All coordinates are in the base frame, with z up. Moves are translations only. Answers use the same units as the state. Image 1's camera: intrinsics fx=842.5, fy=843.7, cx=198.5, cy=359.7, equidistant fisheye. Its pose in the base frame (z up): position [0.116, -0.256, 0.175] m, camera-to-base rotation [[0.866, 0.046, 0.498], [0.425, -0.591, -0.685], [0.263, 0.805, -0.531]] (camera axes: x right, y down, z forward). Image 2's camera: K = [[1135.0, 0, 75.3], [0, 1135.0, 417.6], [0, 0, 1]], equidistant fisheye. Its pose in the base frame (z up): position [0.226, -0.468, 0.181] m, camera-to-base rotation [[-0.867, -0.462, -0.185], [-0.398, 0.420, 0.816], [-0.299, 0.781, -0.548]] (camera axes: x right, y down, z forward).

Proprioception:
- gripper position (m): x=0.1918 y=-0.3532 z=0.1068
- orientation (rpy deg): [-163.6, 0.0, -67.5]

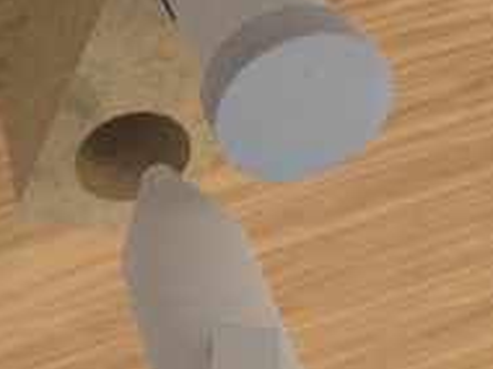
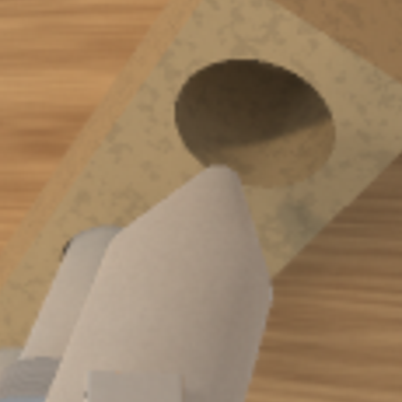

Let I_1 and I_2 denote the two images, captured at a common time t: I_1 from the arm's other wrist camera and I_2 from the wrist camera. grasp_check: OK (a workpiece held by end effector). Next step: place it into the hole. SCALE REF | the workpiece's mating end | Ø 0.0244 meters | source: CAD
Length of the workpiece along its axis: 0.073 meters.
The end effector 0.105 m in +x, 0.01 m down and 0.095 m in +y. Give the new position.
x=0.2968 y=-0.2582 z=0.0968

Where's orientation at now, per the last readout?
[-163.6, 0.0, -67.5]
